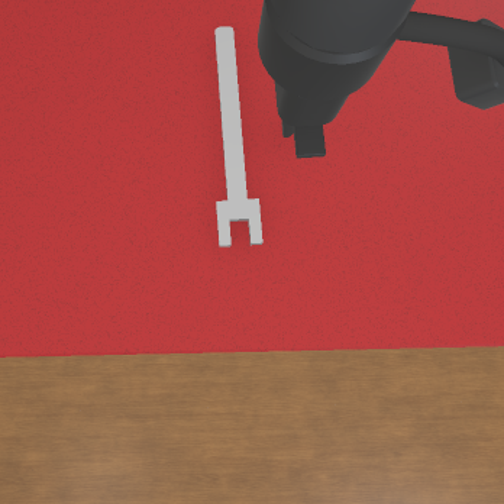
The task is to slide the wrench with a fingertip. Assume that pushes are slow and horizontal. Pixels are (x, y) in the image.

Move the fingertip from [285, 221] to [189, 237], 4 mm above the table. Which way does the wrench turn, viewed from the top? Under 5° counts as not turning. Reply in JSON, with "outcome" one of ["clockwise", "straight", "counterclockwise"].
{"outcome": "clockwise"}
